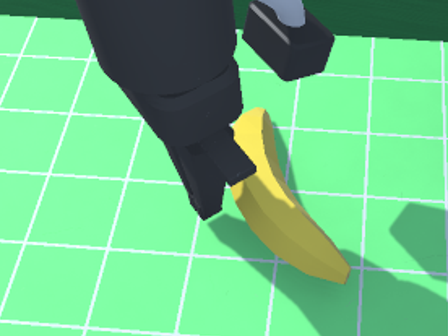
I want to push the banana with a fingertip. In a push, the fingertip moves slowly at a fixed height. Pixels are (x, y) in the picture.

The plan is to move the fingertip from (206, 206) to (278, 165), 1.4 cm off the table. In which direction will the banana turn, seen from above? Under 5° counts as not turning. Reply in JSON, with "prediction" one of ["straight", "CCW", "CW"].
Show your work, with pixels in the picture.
In the picture, it goes mostly right.
The center of mass is at (270, 191).
The push's line passes above the center of mass.
Pushing right, above the center of mass, turns it clockwise.
Answer: {"prediction": "CW"}
